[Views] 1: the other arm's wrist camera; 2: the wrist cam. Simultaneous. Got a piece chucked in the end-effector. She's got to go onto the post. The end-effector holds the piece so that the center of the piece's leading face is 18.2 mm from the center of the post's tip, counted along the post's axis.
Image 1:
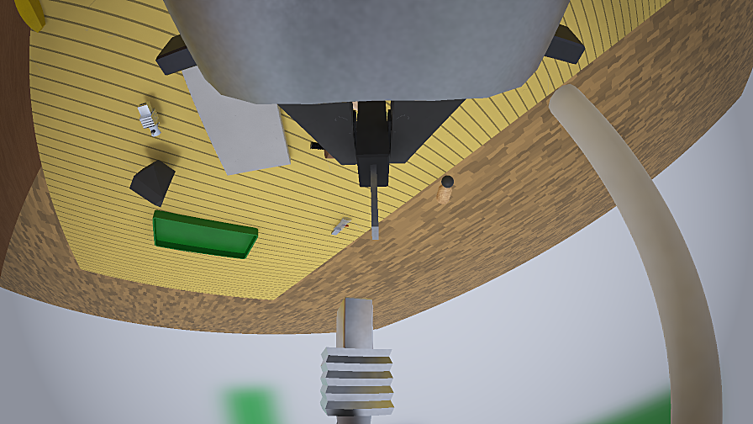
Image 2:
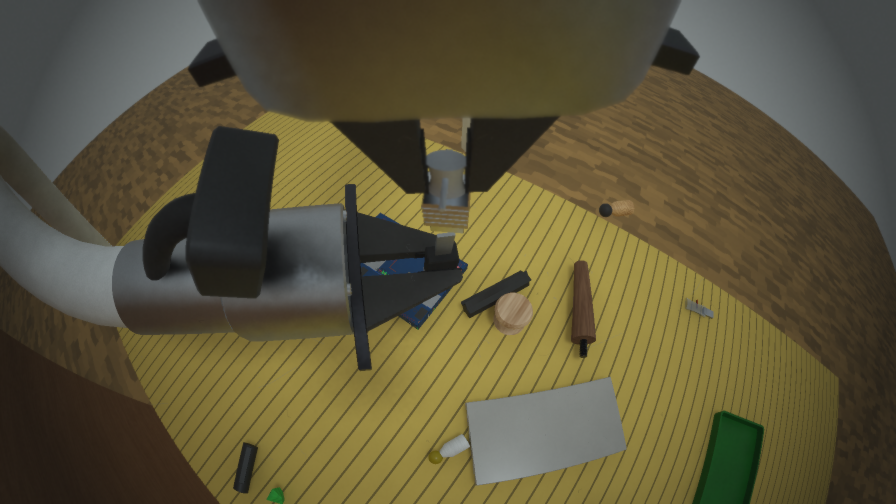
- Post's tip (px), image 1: (375, 233)
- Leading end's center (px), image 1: (353, 305)
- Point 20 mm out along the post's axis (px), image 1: (377, 313)
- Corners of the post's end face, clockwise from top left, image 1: (371, 226), (378, 226), (378, 239), (372, 239)
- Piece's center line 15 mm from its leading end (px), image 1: (353, 373)
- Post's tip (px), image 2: (446, 234)
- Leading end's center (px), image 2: (447, 225)
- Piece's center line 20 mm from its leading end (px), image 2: (447, 194)
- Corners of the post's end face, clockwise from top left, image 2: (436, 233), (454, 231), (455, 235), (437, 237)
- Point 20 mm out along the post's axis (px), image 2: (451, 209)
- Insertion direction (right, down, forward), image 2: [-0.10, 0.39, 0.92]
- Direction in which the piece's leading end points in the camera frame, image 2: [0.01, 0.37, 0.93]
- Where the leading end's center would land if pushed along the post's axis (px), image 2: (443, 246)
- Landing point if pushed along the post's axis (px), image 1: (353, 230)
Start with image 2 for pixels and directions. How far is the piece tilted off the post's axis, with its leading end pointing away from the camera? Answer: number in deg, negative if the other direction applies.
2
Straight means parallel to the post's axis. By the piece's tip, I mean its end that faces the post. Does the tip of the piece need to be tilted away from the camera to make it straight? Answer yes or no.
no
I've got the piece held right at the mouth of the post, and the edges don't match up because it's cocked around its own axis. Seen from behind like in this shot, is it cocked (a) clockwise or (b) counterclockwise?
a
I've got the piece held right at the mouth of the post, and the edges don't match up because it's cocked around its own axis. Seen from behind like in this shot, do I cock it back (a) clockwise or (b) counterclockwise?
b
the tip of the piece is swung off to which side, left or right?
right
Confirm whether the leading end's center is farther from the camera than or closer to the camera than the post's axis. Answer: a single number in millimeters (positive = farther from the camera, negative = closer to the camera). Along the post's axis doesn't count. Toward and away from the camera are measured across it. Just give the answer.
-6
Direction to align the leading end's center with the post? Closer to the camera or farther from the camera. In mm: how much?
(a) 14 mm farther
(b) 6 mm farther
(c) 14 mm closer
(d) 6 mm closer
b
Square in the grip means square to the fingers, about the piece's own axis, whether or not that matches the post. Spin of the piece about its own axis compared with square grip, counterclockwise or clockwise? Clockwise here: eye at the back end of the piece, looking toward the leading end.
Clockwise
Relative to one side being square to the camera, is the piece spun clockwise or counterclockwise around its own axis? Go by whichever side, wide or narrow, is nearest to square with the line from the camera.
Clockwise
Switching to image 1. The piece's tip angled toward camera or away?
away
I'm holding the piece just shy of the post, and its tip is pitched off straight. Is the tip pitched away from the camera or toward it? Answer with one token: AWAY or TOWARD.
AWAY
